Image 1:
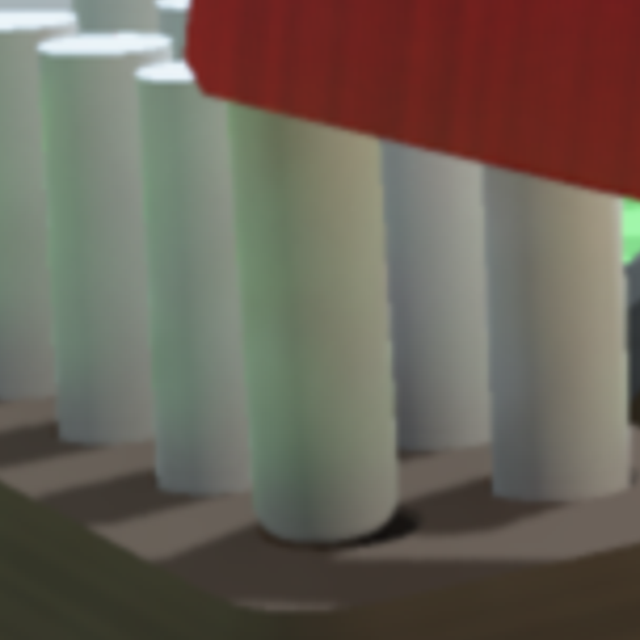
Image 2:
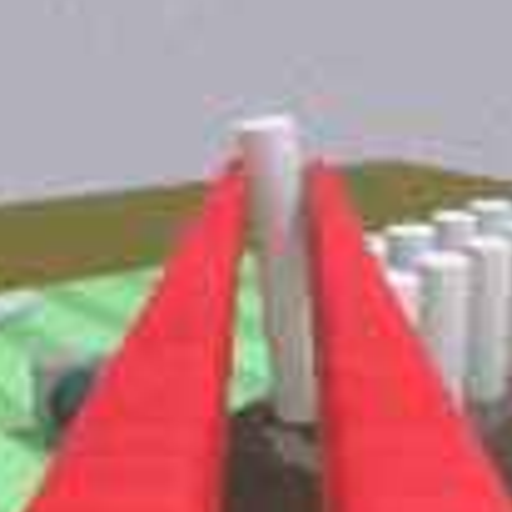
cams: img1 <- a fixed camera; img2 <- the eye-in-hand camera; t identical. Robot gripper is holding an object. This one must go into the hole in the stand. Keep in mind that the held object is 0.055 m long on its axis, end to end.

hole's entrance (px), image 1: [340, 525]
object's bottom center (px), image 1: [327, 514]
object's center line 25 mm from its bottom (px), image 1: [306, 175]
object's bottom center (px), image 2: [302, 414]
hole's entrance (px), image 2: [302, 420]
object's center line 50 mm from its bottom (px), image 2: [268, 149]
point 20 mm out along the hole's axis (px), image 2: [304, 317]
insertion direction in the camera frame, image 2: [-0.02, 0.99, 0.17]
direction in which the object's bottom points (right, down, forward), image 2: [0.12, 0.97, 0.21]
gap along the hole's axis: 1 mm
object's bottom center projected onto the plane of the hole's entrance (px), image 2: [302, 418]
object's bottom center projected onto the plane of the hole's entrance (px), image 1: [327, 525]
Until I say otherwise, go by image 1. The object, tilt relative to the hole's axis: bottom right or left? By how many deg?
right, 1.0 degrees
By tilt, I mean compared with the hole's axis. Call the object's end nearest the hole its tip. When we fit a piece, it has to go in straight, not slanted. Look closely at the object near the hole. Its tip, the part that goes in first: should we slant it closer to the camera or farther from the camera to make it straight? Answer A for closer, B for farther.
A
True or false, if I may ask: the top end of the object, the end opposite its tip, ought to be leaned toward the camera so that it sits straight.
False
